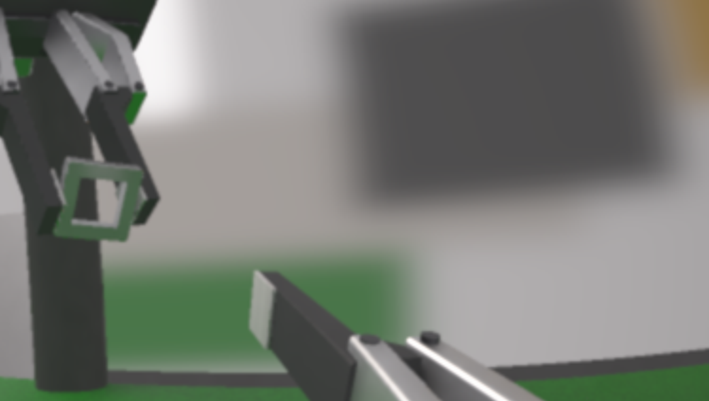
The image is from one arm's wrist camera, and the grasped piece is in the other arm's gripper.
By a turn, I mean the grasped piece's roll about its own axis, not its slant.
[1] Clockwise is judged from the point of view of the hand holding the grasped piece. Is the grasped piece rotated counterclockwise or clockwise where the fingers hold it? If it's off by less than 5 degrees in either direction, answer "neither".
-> counterclockwise
